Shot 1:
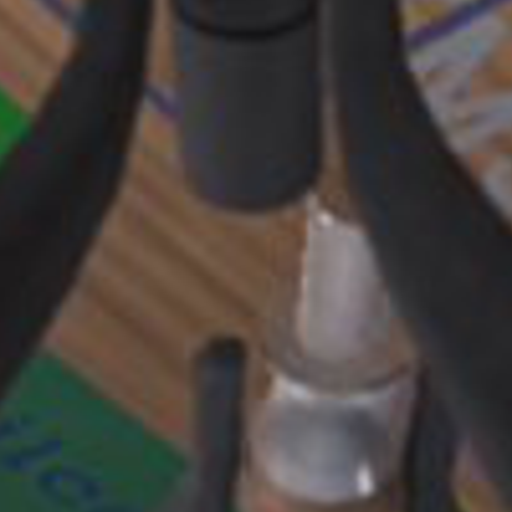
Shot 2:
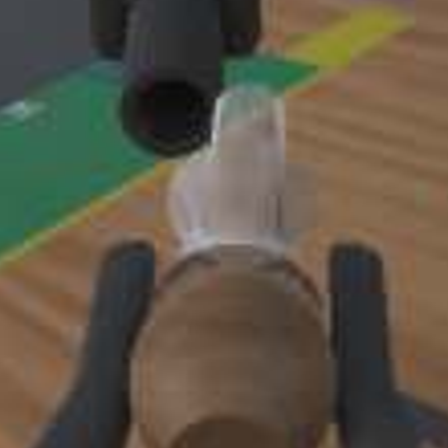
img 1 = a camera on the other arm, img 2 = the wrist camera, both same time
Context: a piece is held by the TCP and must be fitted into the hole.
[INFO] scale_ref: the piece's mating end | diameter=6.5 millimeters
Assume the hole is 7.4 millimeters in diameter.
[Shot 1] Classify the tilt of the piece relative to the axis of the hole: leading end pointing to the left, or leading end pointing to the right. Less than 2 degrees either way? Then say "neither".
Right
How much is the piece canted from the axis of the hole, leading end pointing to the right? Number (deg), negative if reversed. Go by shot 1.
3
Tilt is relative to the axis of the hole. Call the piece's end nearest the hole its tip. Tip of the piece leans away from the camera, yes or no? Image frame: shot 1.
Yes
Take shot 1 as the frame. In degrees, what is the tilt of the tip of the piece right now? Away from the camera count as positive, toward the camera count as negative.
+2°
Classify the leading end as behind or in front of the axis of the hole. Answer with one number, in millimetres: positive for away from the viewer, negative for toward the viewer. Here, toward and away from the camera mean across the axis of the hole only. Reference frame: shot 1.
-1
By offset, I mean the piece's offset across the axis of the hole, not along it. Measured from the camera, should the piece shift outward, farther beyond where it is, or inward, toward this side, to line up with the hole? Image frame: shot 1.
Outward
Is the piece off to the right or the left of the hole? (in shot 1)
It's off to the right.
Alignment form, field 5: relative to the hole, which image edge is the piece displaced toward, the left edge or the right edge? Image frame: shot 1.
Right edge
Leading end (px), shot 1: [357, 194]
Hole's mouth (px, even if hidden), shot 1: [251, 158]
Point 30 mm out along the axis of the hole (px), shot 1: [259, 384]
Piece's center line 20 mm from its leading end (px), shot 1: [337, 357]
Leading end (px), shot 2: [249, 111]
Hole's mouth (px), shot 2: [171, 113]
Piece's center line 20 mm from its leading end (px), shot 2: [242, 227]
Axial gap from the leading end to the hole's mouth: 2 mm
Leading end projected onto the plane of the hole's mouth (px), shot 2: [248, 99]
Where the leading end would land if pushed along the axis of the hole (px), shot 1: [358, 173]
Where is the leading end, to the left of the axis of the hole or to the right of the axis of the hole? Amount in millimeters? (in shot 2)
7 mm right
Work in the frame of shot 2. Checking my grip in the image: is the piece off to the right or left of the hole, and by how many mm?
Right, 7 mm
